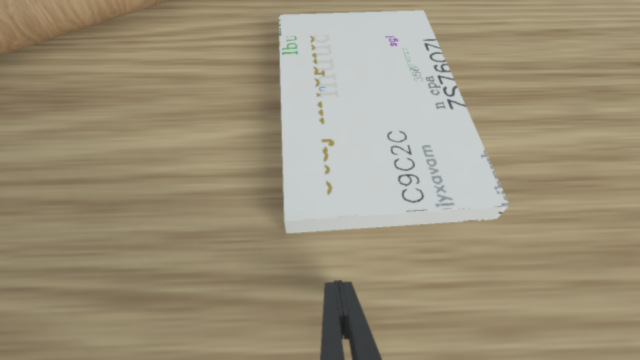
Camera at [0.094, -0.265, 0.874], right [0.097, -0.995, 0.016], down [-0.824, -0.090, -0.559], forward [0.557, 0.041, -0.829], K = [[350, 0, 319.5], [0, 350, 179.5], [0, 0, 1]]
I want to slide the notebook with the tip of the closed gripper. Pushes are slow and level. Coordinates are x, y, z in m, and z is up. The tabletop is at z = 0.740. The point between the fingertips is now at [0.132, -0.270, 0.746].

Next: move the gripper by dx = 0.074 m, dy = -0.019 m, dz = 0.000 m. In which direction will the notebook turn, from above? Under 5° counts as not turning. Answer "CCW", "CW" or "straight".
CCW

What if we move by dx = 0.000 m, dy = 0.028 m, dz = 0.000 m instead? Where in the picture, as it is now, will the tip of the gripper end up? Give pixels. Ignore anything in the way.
[260, 283]
